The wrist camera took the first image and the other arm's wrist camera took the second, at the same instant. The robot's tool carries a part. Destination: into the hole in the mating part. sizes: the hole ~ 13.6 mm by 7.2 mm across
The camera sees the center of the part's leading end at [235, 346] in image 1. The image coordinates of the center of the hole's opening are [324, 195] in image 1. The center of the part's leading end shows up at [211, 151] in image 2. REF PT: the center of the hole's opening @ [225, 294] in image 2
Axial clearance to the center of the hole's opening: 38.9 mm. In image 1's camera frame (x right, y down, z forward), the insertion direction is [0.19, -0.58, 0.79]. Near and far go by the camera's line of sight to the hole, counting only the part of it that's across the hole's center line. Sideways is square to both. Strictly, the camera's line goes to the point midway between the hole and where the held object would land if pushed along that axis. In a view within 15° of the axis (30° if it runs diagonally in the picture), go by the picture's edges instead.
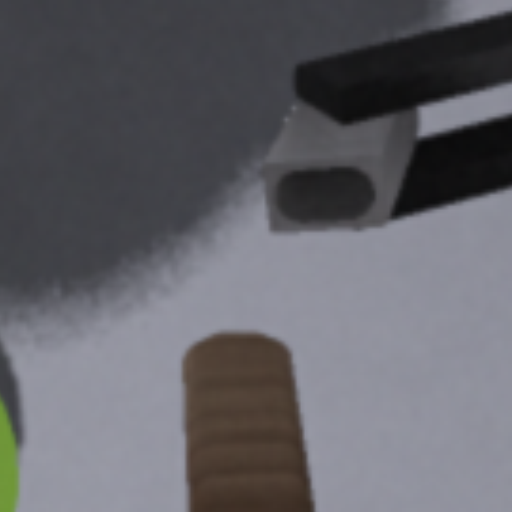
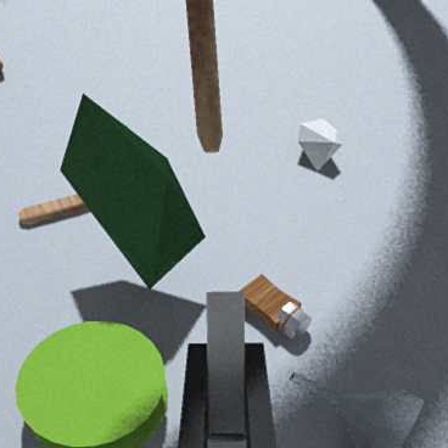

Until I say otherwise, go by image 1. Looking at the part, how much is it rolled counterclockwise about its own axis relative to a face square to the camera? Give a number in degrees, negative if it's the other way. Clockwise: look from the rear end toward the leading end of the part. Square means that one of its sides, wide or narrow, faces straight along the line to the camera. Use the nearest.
-3
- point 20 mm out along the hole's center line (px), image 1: [297, 253]
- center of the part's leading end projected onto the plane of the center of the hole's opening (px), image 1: [295, 221]
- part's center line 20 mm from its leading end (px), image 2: [204, 68]
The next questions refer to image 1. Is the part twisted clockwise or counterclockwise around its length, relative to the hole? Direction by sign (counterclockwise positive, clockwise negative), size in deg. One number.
-8
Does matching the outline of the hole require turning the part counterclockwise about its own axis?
yes
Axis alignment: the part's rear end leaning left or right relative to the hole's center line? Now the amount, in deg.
14° right
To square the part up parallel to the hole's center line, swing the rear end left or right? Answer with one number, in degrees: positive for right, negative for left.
-14
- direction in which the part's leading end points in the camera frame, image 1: [-0.06, -0.61, 0.79]
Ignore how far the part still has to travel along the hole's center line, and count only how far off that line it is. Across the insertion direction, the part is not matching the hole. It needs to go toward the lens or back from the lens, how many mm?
Toward the lens, 5.1 mm.
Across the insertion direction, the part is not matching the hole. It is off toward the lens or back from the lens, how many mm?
Back from the lens, 5.1 mm.
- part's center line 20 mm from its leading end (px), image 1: [244, 434]
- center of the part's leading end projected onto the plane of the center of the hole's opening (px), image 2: [213, 295]
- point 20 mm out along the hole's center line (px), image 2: [224, 218]
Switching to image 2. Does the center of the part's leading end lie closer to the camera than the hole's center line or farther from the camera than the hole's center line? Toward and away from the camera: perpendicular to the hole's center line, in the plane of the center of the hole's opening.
farther
